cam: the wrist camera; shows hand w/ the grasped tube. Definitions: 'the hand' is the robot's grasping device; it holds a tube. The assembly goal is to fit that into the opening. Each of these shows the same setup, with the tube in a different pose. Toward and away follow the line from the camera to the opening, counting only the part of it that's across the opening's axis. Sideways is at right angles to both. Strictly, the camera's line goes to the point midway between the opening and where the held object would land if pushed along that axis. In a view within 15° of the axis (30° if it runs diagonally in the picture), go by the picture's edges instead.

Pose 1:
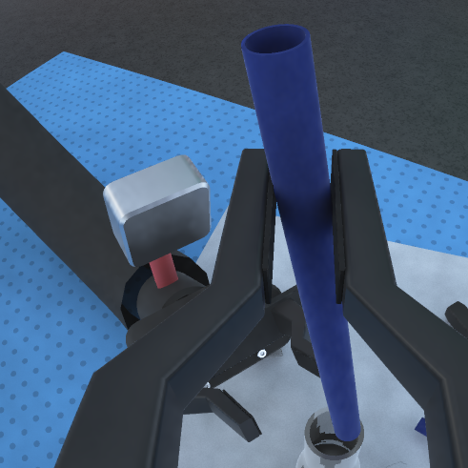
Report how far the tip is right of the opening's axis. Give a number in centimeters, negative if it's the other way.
0.5
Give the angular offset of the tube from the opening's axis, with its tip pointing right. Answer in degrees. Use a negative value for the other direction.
8
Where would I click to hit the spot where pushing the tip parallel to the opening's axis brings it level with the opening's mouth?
[346, 434]
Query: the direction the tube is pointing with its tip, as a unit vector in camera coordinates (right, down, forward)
[0.12, 0.73, 0.67]

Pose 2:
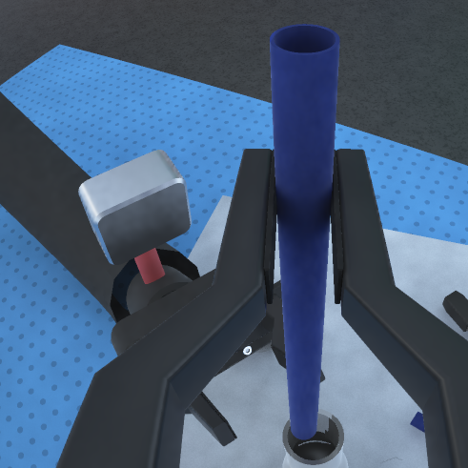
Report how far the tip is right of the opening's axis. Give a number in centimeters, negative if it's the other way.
-0.3
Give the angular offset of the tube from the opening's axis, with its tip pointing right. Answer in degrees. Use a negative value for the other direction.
-2
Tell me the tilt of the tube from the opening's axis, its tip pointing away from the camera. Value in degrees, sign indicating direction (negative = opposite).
-2
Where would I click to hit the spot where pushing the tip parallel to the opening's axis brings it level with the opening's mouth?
[303, 428]
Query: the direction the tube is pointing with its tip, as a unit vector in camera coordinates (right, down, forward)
[-0.02, 0.73, 0.68]

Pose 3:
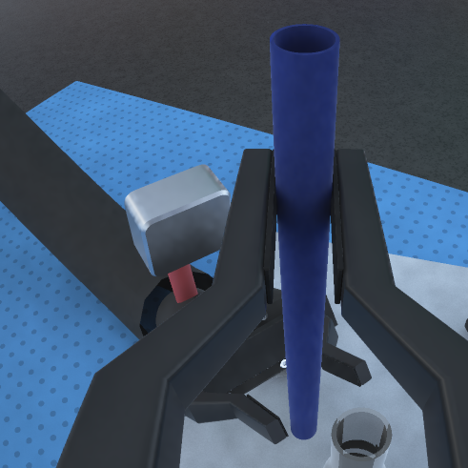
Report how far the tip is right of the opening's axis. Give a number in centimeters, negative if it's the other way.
-2.2
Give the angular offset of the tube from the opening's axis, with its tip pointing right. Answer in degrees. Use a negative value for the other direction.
-2
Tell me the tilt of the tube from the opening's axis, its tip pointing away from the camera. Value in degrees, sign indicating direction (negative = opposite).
4
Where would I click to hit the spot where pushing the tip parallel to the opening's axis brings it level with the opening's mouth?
[304, 430]
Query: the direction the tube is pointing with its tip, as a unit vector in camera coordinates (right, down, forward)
[-0.02, 0.73, 0.68]

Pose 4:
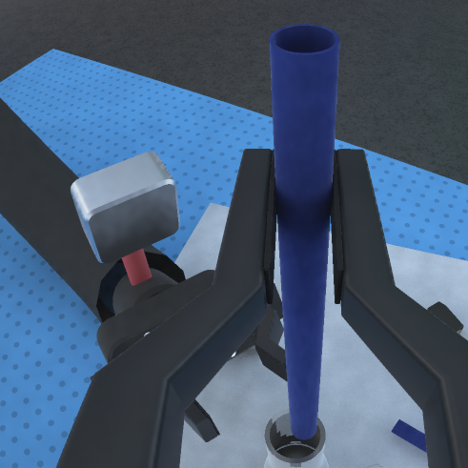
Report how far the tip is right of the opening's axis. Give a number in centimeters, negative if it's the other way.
0.3
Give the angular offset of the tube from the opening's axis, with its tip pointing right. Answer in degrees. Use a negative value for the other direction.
0
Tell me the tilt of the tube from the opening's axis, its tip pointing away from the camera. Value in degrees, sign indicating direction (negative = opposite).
0
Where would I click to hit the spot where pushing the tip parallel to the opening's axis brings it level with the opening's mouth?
[303, 429]
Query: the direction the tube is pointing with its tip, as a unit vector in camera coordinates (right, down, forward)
[-0.02, 0.73, 0.68]

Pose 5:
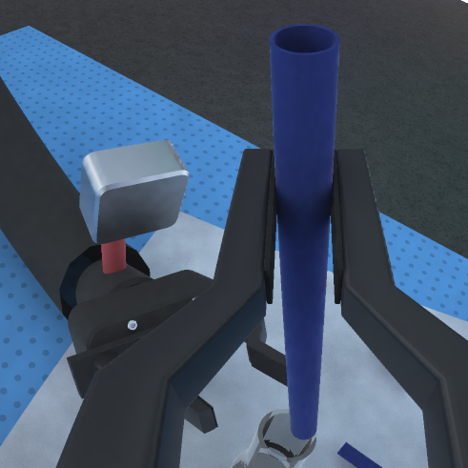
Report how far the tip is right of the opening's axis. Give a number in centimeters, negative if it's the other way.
0.4
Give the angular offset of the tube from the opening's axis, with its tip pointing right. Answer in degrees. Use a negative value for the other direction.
10
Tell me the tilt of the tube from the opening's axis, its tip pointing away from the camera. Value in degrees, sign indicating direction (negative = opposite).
10
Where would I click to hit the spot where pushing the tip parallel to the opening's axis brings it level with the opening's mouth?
[299, 434]
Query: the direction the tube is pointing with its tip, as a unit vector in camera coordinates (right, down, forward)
[-0.02, 0.73, 0.68]

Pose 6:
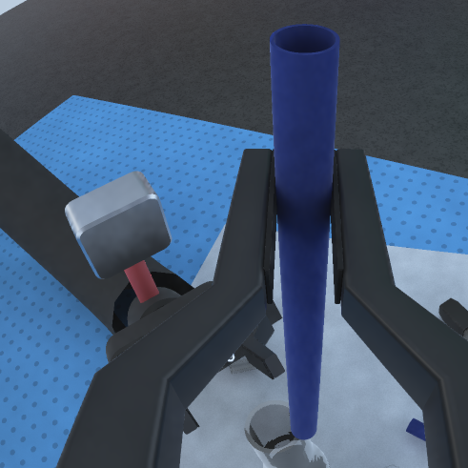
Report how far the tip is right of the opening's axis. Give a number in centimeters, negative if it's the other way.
1.0
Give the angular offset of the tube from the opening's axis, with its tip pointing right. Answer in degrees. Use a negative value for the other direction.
-6
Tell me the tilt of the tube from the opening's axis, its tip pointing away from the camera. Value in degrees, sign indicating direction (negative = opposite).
6
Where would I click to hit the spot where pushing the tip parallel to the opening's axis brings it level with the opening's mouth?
[304, 430]
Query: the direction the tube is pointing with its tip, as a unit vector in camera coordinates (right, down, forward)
[-0.02, 0.73, 0.68]

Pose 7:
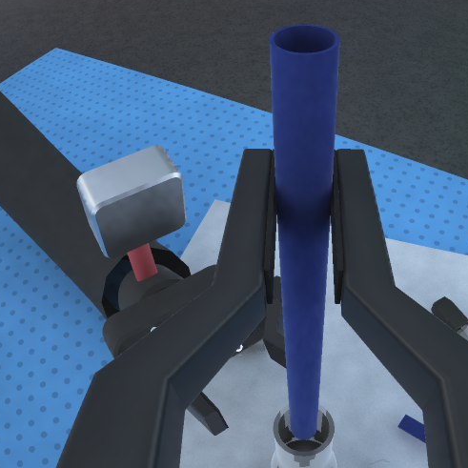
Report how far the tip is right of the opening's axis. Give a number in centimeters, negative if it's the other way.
0.0
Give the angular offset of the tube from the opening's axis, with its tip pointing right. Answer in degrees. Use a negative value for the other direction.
0
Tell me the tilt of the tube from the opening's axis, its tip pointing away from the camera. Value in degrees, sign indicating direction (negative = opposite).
0
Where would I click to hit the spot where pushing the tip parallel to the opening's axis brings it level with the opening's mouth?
[303, 427]
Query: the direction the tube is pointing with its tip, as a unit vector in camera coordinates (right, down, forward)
[-0.02, 0.73, 0.68]

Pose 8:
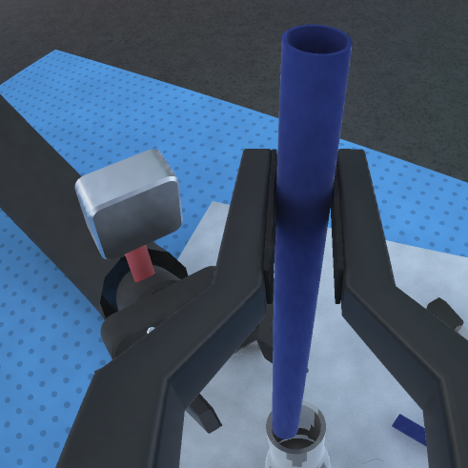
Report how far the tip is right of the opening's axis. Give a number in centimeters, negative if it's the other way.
-0.4
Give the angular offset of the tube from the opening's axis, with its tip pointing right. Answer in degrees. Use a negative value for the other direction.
-3
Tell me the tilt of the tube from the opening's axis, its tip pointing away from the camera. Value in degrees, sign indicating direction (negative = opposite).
0
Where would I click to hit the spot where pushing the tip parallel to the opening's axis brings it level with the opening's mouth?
[285, 430]
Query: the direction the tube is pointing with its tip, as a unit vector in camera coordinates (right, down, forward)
[-0.07, 0.73, 0.68]
